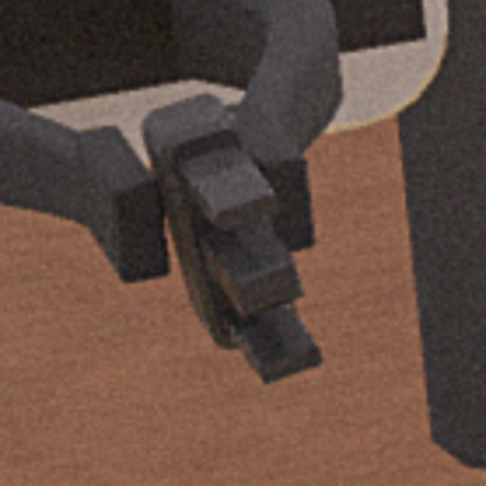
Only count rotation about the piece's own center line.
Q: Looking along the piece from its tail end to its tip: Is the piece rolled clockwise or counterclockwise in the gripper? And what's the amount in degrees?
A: Clockwise, 9°
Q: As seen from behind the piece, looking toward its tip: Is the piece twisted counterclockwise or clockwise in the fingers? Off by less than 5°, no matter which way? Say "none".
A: Clockwise
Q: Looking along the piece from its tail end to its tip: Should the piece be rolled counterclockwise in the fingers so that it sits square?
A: Yes
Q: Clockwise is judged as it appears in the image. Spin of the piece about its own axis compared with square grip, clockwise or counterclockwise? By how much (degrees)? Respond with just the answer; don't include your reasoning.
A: Counterclockwise, 9°
